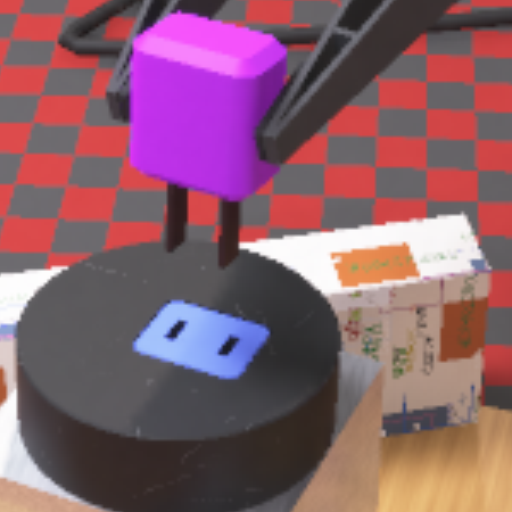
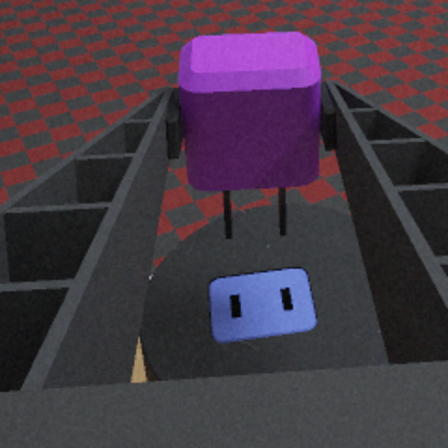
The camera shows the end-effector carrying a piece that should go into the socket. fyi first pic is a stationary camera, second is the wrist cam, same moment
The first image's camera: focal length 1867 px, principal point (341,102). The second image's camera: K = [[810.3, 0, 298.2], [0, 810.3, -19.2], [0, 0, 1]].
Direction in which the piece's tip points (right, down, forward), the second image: [0.00, 0.87, 0.50]
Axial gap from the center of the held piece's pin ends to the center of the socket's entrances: 22.9 mm
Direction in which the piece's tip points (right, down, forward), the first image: [-0.07, 0.90, 0.43]
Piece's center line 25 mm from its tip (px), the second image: (252,147)
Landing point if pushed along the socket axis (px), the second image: (260,298)
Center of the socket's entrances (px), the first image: (202,337)

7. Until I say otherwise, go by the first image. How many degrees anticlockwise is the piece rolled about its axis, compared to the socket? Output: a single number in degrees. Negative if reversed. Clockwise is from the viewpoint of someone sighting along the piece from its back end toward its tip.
-4

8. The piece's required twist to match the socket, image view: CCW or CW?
CCW
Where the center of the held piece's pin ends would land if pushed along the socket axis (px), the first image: (199,340)
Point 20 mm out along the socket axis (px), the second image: (256,241)
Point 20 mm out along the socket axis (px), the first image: (204,263)
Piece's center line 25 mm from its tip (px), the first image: (206,149)
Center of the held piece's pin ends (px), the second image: (255,228)
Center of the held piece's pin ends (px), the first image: (201,254)
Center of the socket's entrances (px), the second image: (261,302)

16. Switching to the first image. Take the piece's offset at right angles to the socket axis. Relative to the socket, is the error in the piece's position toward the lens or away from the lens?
Toward the lens

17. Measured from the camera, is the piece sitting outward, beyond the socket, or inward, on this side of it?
Inward

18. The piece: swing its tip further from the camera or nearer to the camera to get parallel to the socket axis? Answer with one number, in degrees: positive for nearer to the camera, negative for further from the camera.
-5

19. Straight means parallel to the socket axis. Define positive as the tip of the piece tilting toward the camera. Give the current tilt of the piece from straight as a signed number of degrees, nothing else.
5
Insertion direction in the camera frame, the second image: [0.03, 0.90, 0.43]
